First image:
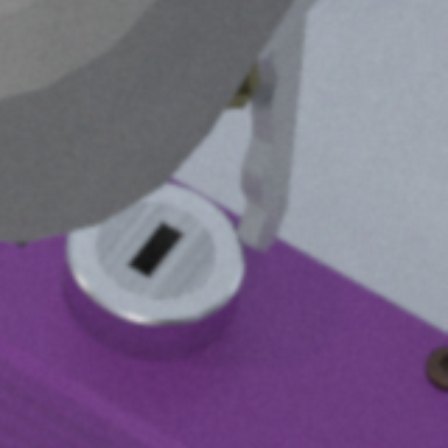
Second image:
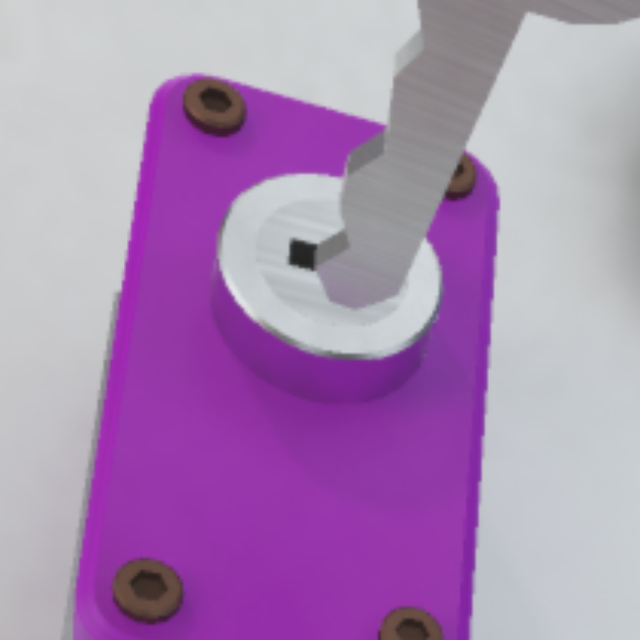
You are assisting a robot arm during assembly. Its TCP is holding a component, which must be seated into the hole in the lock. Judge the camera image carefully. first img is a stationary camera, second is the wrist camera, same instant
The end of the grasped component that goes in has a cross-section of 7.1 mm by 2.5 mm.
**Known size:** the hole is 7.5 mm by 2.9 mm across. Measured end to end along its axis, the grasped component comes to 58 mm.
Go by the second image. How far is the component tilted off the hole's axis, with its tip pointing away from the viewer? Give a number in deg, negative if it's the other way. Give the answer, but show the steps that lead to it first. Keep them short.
Tip at (343, 294)
20 mm back along its center line: (421, 110)
If it were straight, that would be at (386, 124)
The difference has a component of 28.1 px away from the viewer
At about 10.83 px/mm, that's 28.1 / 10.83 = 2.6 mm
Its rear end leans asin(2.6 / 20) = 7° that way, so its tip points toward the viewer
=> -7

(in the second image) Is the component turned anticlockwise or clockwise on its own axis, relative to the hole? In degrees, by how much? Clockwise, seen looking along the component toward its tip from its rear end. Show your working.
Across its tip, its midline runs from (330, 290) to (357, 298)
Matched to the hole, that would run from (330, 290) to (357, 298)
So it's rolled about 0°
=> 0°

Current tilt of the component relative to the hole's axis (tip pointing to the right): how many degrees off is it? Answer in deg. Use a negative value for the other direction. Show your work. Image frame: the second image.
Tip at (343, 294)
20 mm back along its center line: (421, 110)
If it were straight, that would be at (386, 124)
The difference has a component of 31.2 px to the right
At about 14.93 px/mm, that's 31.2 / 14.93 = 2.1 mm
Its rear end leans asin(2.1 / 20) = 6° that way, so its tip points to the left
=> -6

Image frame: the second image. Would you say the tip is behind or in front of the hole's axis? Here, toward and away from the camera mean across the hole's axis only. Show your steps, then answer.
The second image: tip at (343, 294), hole at (333, 262)
The first image: tip at (258, 242), hole at (155, 249)
Let g be the gap along the axis, d the offset away from the second image's camera, and s the offset to the right in the second image
s ≈ 1.4 mm
In the second image it looks -2.1 mm out along the axis: 0.62 g + 0.79 d - 0.01 s = -2.1
In the first image it looks 10.5 mm across the axis (right is positive): -0.87 d + 0.49 s = 10.5
Solving: g = 11.0 mm, d = -11.3 mm
=> in front

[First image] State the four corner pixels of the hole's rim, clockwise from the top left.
(162, 221), (184, 234), (149, 278), (126, 265)

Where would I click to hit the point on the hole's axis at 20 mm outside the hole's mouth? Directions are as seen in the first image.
(173, 141)

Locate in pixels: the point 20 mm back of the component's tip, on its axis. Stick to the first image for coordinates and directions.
(271, 106)

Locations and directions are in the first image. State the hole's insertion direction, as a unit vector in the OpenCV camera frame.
[0.05, 0.69, 0.72]

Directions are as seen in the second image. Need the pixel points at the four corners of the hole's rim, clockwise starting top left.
(290, 237), (378, 260), (375, 287), (287, 265)

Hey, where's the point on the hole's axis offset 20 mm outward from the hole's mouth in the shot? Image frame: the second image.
(370, 104)

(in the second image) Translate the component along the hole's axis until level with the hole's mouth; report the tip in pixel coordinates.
(324, 371)

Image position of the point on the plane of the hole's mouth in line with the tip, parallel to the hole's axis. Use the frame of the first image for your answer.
(247, 300)
